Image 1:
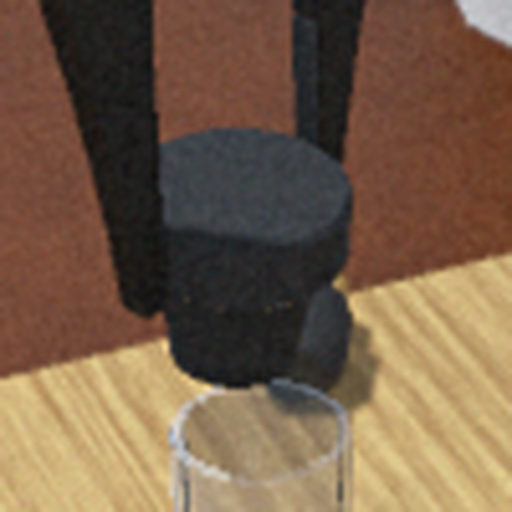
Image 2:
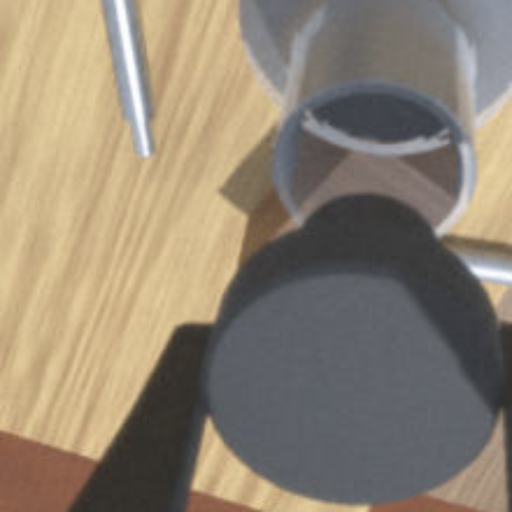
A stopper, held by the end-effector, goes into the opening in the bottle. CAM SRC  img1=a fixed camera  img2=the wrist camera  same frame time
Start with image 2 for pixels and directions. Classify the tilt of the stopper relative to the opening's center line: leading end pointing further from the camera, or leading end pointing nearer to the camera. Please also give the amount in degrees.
Further, 5°
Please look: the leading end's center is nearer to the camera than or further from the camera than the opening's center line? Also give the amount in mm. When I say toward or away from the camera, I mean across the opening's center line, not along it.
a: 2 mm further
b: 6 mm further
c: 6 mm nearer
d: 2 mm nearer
b
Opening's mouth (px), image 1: (260, 429)
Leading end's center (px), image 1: (233, 349)
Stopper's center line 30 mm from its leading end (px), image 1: (240, 197)
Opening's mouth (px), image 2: (374, 173)
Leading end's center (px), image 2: (367, 259)
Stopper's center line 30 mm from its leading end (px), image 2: (353, 387)
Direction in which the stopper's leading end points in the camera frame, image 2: [0.00, -0.54, 0.84]
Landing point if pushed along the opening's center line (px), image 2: (371, 209)
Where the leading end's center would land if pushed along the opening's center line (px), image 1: (235, 413)
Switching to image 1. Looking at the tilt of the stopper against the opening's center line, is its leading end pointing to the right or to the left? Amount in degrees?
Left, 4°
